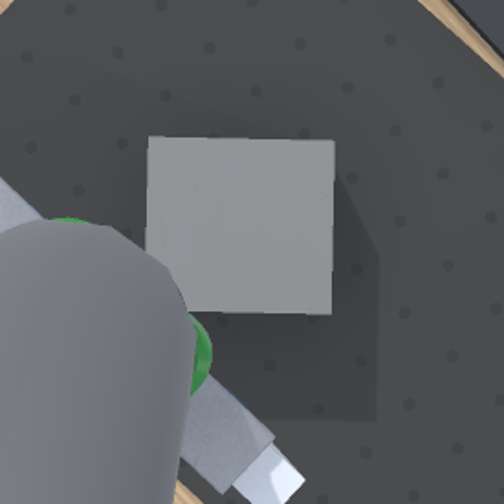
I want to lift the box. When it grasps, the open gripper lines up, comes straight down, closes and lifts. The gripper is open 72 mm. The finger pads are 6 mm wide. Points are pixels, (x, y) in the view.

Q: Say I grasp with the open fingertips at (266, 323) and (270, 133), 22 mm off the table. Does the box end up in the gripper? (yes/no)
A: yes
